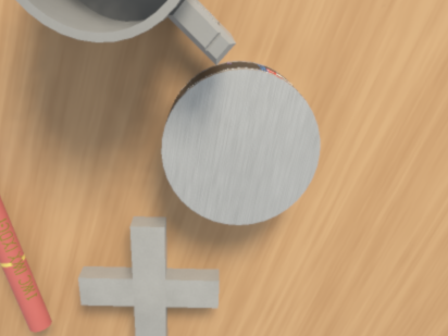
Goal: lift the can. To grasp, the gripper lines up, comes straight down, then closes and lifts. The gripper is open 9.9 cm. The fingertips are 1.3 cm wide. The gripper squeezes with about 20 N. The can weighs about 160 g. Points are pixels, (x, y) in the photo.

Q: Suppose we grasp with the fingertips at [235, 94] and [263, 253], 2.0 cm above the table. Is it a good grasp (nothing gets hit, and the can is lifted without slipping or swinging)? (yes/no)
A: no
